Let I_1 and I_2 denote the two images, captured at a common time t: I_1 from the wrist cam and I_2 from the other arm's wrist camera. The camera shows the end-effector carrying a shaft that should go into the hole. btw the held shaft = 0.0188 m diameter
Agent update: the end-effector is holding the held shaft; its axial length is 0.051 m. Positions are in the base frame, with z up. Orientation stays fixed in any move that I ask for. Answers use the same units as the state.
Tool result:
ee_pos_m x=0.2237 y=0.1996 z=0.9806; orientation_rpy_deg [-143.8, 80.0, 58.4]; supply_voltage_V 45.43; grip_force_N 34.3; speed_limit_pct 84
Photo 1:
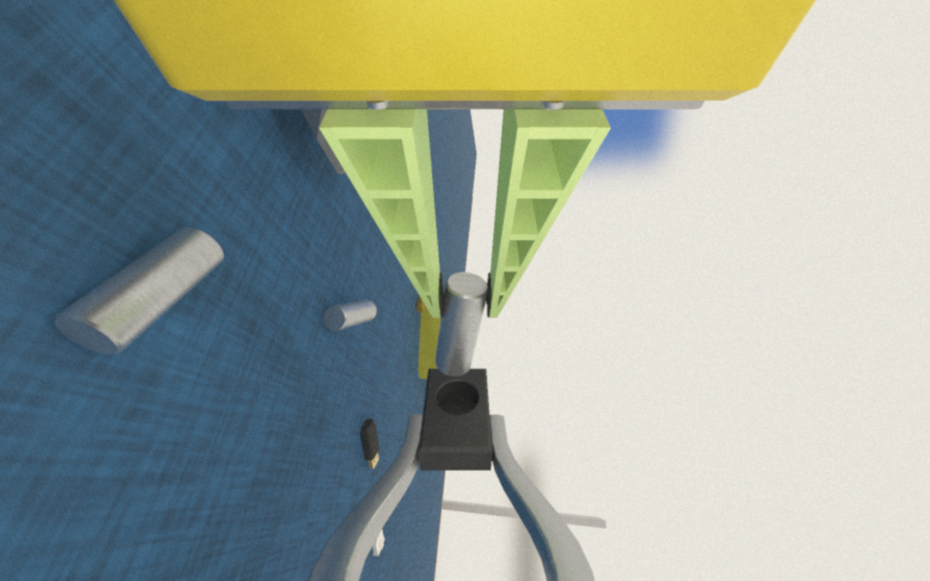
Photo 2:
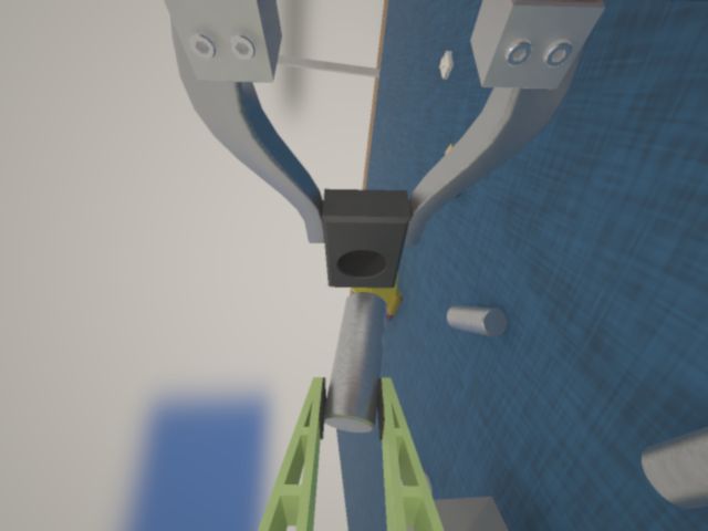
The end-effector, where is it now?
x=0.2237 y=0.1996 z=0.9806
